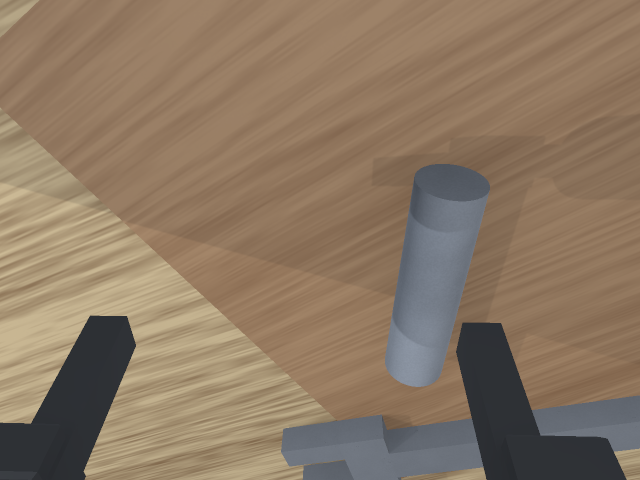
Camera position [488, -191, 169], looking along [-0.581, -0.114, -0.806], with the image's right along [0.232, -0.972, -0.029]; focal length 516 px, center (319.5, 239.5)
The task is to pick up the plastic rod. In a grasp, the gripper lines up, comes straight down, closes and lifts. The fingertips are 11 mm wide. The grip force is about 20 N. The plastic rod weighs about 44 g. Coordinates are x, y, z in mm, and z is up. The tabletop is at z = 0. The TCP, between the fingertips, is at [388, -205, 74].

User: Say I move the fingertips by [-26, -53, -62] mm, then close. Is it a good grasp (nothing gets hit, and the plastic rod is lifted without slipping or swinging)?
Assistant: Yes
